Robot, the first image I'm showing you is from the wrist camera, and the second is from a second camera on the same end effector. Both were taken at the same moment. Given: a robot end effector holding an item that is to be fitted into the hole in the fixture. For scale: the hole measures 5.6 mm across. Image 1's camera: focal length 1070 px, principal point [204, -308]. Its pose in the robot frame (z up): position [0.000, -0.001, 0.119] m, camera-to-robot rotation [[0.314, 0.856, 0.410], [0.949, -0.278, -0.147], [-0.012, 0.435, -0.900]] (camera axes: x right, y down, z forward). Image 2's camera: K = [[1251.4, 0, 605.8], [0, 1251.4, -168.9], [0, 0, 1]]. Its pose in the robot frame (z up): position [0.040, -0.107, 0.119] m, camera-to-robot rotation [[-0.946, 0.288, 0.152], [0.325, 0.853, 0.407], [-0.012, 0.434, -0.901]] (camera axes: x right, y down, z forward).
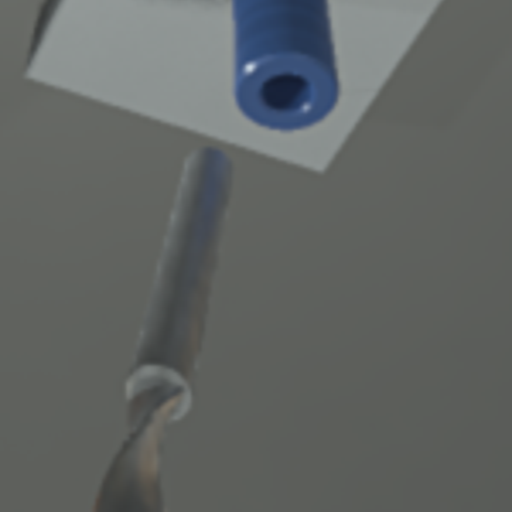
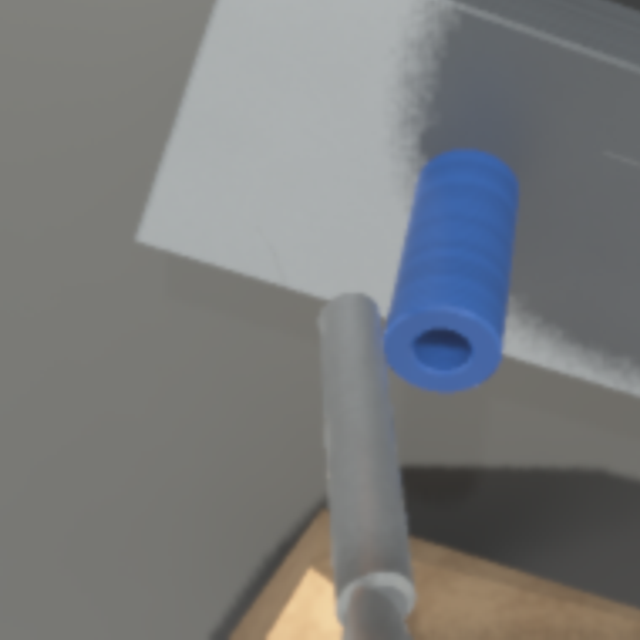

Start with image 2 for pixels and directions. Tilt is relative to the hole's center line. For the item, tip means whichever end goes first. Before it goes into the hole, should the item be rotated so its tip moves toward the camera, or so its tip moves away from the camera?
It should be rotated so its tip moves toward the camera.
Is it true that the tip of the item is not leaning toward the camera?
Yes
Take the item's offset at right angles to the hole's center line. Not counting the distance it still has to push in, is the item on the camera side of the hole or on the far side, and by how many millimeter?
On the camera side, 6.4 mm.
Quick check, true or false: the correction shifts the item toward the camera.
False
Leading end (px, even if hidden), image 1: [210, 166]
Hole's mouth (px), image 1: [287, 95]
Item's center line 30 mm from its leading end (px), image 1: [158, 392]
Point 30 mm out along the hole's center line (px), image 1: [308, 376]
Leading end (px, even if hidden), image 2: [349, 313]
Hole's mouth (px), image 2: [441, 352]
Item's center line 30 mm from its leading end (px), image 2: [375, 602]
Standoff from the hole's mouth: 3.1 mm
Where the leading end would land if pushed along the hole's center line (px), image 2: [355, 287]
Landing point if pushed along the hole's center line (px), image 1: [210, 143]
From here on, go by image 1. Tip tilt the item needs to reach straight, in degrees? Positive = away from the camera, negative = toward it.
-16°
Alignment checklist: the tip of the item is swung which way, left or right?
right
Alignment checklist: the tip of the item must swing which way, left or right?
left
